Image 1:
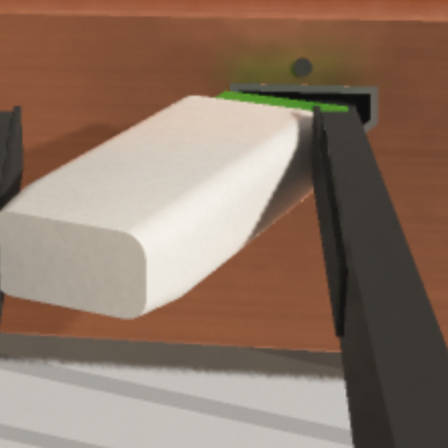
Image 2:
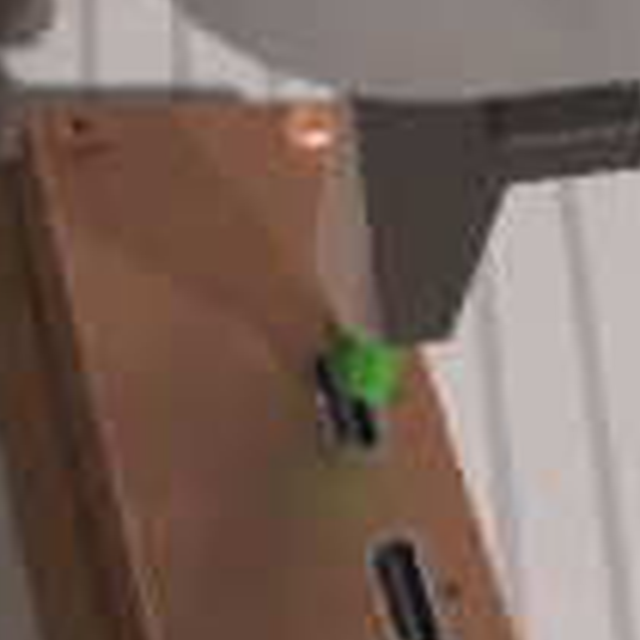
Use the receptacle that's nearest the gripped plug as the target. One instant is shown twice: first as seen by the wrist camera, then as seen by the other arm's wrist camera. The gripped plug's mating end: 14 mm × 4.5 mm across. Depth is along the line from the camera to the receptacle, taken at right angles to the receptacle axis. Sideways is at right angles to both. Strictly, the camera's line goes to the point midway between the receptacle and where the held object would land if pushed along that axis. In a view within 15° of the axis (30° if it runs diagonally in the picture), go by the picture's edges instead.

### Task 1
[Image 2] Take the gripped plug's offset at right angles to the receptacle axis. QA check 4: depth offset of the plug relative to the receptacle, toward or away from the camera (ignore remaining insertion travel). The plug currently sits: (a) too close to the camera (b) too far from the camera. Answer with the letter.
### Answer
b

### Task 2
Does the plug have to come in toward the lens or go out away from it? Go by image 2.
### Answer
in

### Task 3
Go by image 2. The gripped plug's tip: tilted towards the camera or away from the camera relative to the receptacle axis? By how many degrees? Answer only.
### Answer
towards, 13°

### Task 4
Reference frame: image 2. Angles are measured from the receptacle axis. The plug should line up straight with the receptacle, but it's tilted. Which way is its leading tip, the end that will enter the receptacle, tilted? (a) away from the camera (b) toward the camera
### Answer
b

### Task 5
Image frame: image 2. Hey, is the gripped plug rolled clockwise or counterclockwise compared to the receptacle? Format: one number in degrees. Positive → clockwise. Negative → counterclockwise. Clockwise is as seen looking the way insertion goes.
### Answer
1

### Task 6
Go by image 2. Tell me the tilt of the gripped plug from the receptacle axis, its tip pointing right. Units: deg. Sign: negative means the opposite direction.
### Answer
8

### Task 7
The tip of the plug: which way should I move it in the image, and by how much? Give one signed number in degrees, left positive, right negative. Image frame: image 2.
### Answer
8°
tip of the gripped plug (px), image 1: (286, 118)
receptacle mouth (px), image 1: (303, 113)
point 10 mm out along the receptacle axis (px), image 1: (291, 139)
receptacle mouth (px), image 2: (345, 398)
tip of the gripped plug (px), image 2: (353, 367)
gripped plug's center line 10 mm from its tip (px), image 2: (366, 291)
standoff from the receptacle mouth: 3.5 mm
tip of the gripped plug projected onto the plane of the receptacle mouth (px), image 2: (346, 387)
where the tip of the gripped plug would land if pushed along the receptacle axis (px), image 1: (290, 109)

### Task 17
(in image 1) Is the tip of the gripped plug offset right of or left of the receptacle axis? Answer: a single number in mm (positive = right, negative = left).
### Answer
-1.4

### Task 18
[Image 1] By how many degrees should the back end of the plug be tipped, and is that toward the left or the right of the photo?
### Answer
14°, toward the right.

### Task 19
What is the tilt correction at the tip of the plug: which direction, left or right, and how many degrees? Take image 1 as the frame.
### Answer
Left, 14°
